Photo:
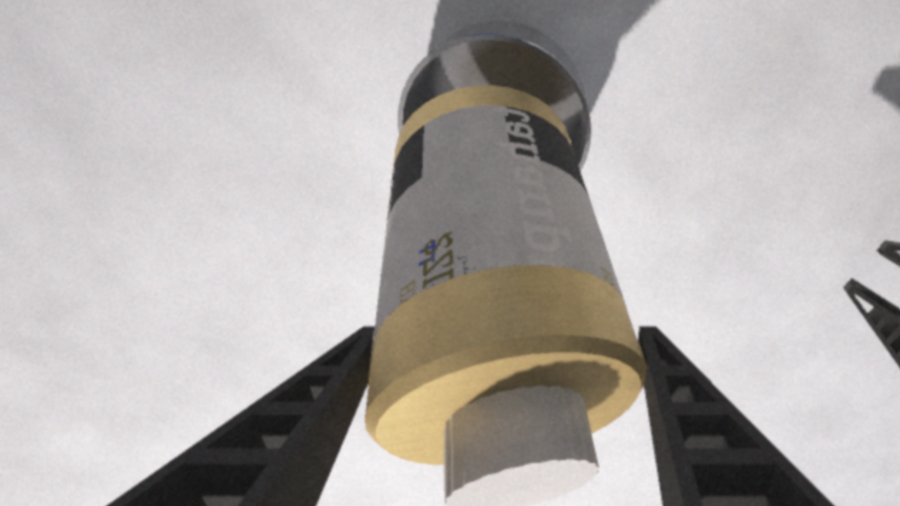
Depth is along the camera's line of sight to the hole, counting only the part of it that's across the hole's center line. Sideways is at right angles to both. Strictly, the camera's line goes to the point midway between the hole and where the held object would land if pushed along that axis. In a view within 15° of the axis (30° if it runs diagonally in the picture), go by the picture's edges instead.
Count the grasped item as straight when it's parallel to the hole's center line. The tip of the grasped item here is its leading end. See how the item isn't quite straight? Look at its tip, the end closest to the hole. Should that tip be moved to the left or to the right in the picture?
Right

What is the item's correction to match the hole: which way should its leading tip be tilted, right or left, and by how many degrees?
Right, 15 degrees

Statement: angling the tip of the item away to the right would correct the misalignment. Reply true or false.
true

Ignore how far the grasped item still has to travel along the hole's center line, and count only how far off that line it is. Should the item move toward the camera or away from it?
toward

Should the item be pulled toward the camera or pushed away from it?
pulled

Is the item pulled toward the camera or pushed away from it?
pushed

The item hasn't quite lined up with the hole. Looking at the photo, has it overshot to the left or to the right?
It has overshot to the left.

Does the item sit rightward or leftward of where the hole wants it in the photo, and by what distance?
Leftward, 0.7 mm

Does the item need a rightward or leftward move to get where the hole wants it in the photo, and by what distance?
Rightward, 0.7 mm

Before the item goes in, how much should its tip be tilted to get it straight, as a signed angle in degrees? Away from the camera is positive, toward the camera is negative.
+12°
